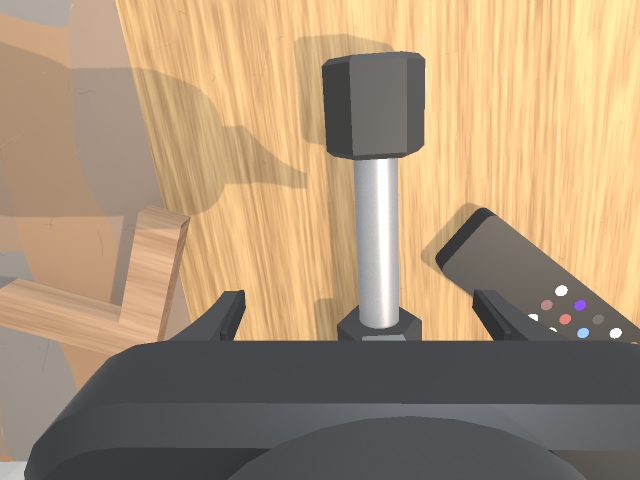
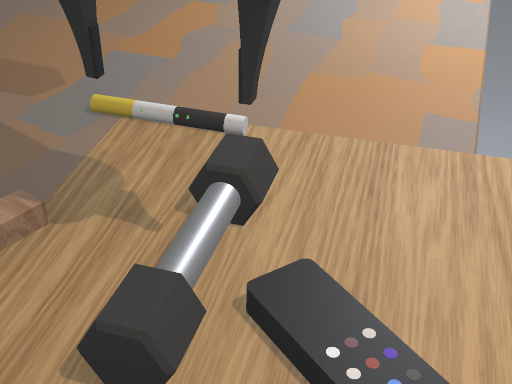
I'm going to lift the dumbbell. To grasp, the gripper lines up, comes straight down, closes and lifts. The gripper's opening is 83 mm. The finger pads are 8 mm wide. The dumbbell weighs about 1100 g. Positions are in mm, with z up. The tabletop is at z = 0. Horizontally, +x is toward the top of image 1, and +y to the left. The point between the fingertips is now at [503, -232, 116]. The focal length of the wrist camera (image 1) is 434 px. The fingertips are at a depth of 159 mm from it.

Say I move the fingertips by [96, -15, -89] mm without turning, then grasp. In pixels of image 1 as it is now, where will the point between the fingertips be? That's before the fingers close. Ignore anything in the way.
[384, 39]

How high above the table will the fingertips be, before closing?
27 mm

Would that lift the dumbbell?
No
